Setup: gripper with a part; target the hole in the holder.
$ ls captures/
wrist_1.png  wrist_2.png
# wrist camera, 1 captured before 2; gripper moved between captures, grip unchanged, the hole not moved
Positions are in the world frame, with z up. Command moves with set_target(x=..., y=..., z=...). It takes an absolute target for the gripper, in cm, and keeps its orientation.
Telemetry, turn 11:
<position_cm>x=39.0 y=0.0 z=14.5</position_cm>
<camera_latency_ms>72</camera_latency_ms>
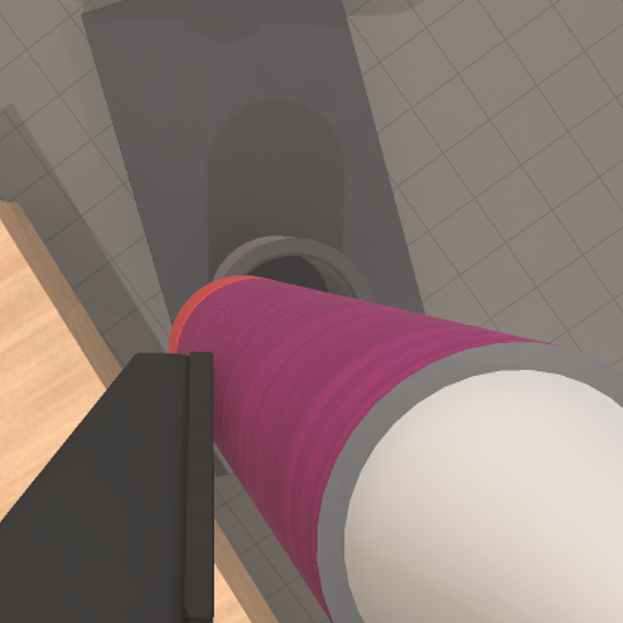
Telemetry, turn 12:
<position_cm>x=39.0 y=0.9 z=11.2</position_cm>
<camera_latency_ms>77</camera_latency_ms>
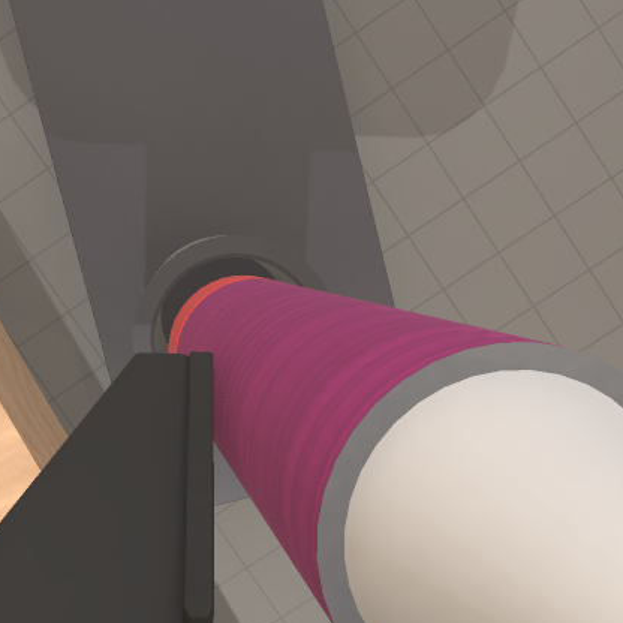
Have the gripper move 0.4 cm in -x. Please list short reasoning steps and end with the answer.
Now at x=39.0 y=0.9 z=11.2
Move by x=-0.4 y=0.0 z=0.0
x: 39.0 - 0.4 = 38.6
y: 0.9 + 0.0 = 0.9
z: 11.2 + 0.0 = 11.2
So: set_target(x=38.6, y=0.9, z=11.2)
